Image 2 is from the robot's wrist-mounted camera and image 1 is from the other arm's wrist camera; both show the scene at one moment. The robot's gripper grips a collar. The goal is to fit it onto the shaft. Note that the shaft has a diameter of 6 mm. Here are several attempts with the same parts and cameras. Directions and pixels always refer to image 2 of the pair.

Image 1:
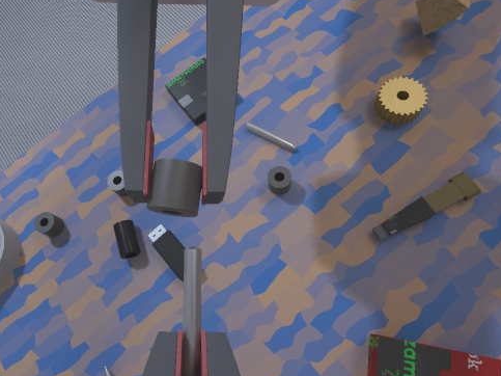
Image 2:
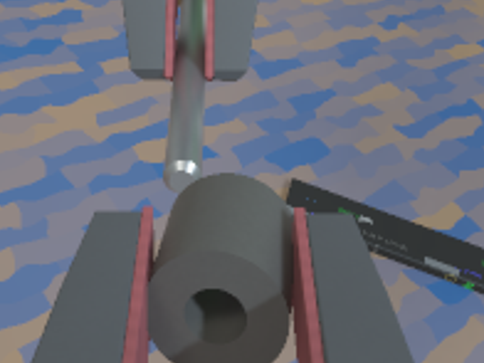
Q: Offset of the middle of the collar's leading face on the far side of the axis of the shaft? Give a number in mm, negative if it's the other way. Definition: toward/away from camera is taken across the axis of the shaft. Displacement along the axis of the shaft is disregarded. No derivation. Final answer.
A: -1.2

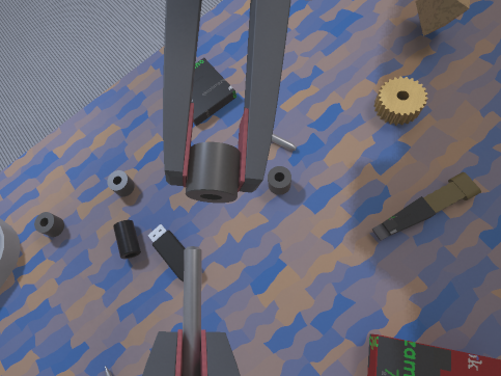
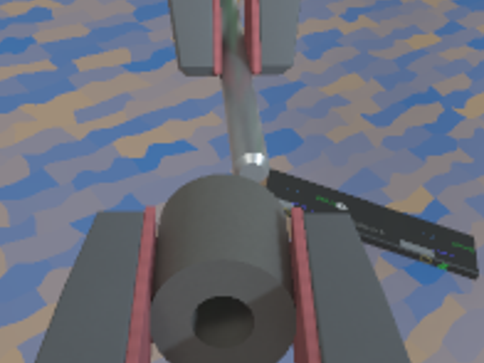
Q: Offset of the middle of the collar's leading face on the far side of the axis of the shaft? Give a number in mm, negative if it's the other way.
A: -4.6

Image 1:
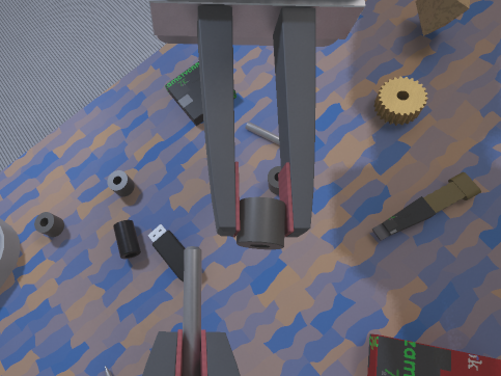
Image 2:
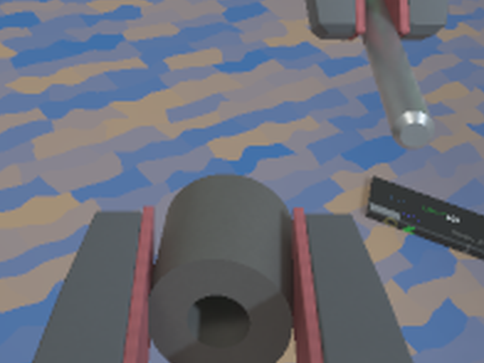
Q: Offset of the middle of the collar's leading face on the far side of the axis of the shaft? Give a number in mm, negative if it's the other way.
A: 8.9

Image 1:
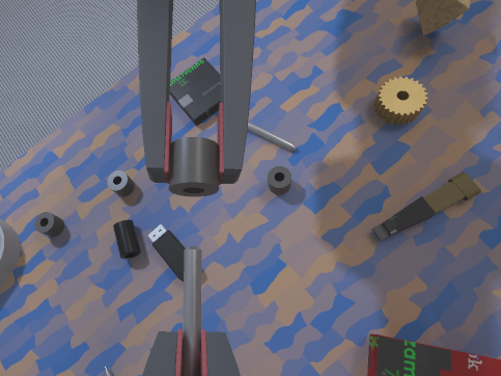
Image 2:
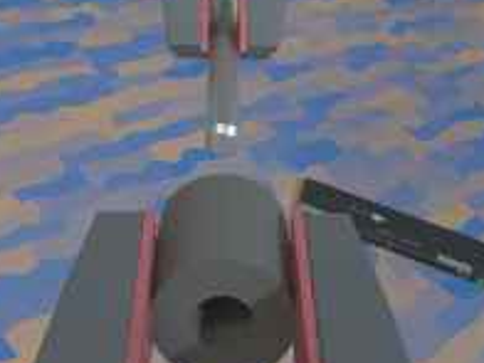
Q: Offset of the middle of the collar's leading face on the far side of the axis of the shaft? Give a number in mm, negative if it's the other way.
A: 0.0

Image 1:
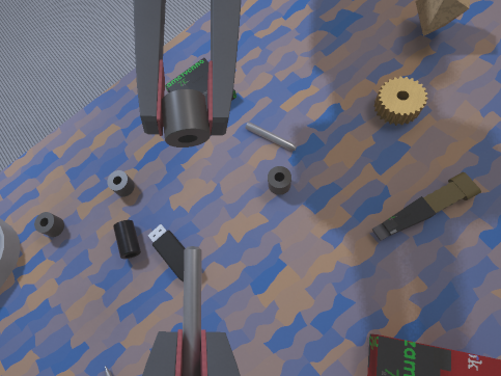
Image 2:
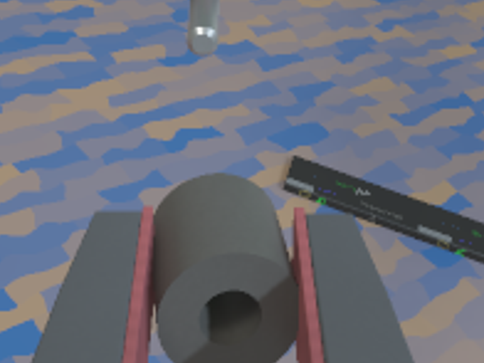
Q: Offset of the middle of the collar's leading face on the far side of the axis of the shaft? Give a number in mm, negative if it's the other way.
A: 7.1

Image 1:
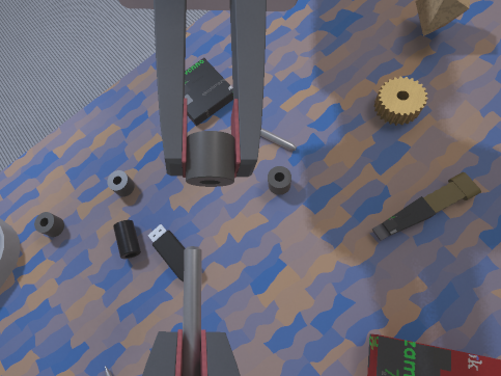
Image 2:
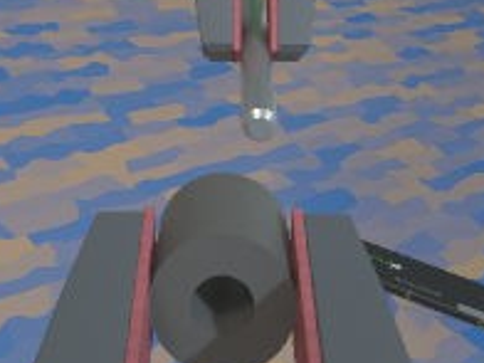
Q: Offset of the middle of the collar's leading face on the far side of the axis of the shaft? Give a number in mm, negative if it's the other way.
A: 2.8
